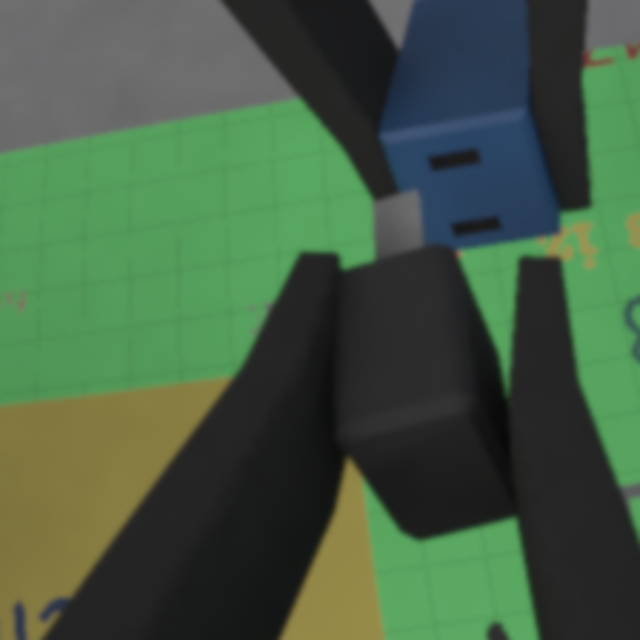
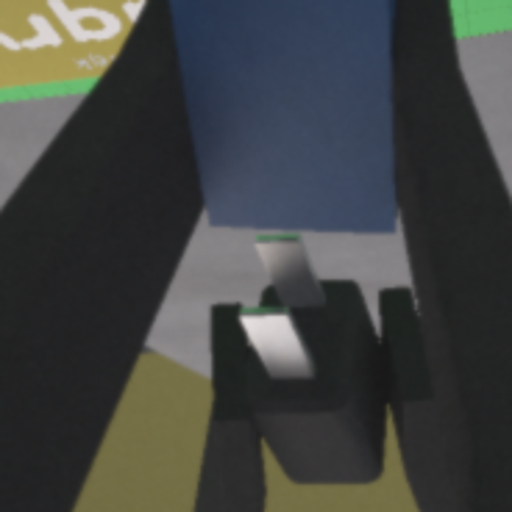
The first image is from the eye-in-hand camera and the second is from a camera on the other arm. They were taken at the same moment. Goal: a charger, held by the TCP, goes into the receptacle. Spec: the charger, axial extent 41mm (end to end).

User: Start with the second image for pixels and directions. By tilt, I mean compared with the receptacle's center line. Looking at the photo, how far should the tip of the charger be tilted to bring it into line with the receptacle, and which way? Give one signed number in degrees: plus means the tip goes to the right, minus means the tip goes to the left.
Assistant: 10°
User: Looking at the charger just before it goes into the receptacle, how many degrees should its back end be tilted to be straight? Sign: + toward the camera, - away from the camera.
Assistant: +2°
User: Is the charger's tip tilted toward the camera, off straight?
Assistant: Yes.
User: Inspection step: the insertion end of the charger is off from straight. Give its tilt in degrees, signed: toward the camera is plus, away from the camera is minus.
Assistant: 2°
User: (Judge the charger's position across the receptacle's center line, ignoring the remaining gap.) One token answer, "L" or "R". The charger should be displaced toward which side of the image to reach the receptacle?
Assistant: R
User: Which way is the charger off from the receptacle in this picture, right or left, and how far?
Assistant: Left, 6.2 mm
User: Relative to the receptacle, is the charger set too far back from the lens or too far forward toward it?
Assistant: Too far forward toward the lens, 4.3 mm.
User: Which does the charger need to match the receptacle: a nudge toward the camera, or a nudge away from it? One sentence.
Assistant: It needs a nudge away from the camera.
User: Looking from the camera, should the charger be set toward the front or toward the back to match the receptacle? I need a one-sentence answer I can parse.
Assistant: It should be set toward the back.
